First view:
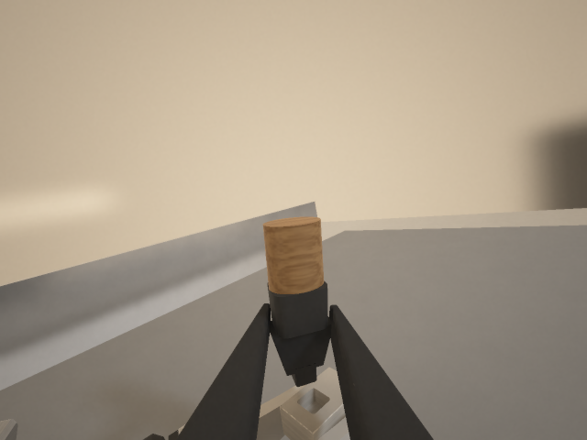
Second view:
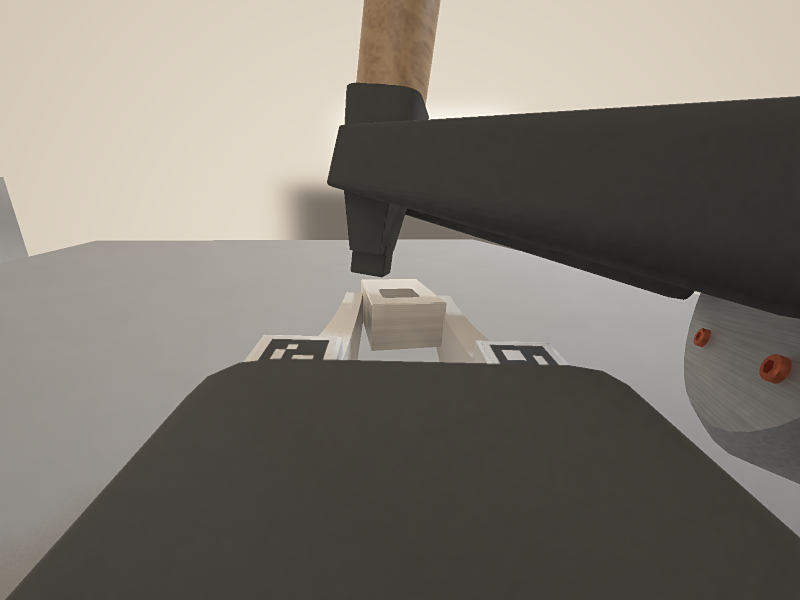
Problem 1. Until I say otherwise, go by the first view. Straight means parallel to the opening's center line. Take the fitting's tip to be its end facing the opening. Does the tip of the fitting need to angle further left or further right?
Further right
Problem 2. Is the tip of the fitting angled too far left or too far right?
Too far left
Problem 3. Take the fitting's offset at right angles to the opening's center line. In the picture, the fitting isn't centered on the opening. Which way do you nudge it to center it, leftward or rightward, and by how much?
Rightward, 3.5 mm
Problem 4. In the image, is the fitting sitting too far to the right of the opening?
No
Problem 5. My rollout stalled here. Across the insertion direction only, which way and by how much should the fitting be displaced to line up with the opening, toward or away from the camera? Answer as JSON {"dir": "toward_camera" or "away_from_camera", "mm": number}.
{"dir": "toward_camera", "mm": 9.6}
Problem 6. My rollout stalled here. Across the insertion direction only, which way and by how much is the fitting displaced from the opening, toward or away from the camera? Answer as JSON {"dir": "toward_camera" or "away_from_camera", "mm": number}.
{"dir": "away_from_camera", "mm": 9.6}
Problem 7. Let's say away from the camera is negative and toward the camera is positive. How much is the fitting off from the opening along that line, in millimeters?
-9.6 mm
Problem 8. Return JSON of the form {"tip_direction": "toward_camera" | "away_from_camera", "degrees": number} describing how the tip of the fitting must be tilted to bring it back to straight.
{"tip_direction": "toward_camera", "degrees": 5.2}
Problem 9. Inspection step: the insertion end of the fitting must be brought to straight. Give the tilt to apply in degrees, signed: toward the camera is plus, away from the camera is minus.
5.2°
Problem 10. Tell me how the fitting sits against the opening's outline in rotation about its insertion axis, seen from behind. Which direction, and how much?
Clockwise, 23.8 degrees
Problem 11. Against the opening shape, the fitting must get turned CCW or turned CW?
CCW
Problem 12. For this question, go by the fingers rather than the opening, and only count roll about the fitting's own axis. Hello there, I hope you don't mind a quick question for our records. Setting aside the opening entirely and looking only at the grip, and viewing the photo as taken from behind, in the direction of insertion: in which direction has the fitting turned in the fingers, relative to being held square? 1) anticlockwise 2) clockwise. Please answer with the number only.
1
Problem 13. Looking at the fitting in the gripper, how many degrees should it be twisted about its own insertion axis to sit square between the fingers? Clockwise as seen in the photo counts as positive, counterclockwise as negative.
17.6°
